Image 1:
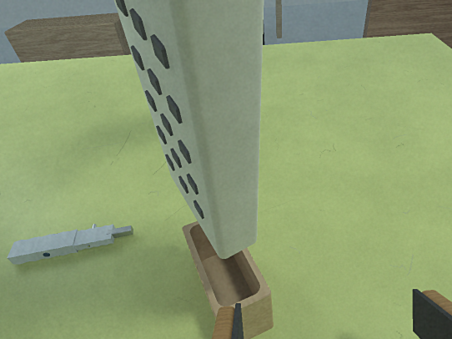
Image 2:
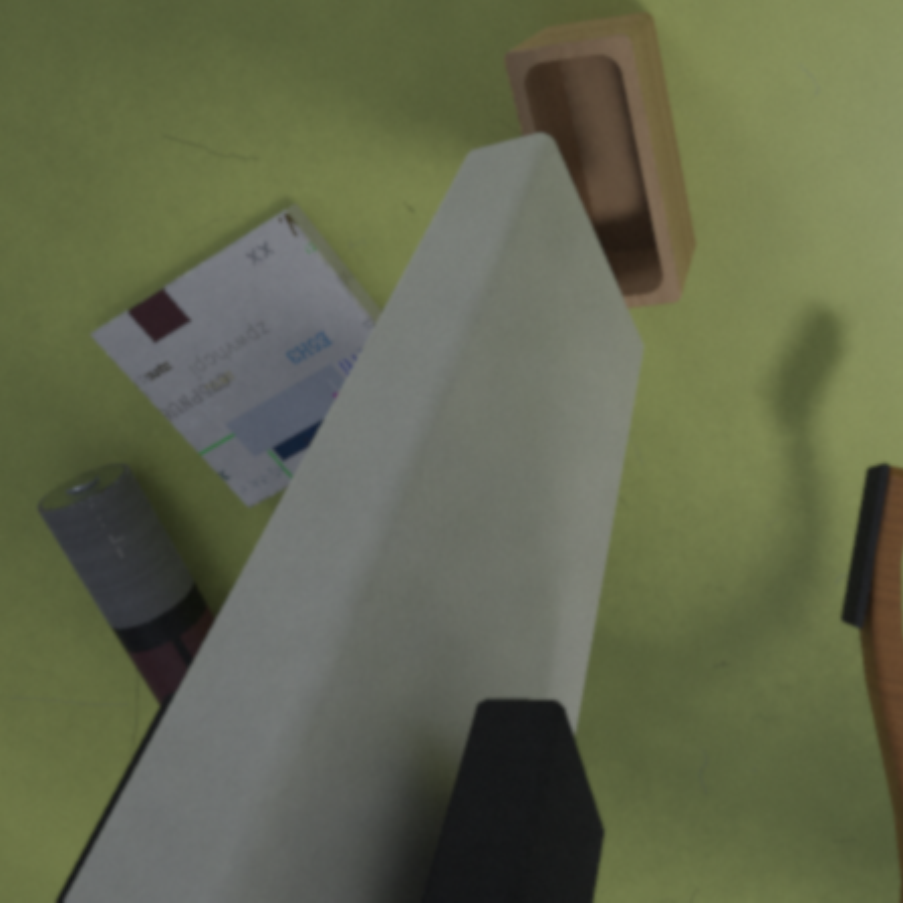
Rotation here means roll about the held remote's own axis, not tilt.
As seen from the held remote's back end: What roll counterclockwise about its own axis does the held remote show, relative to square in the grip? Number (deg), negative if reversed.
+13
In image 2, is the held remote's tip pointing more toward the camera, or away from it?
Away
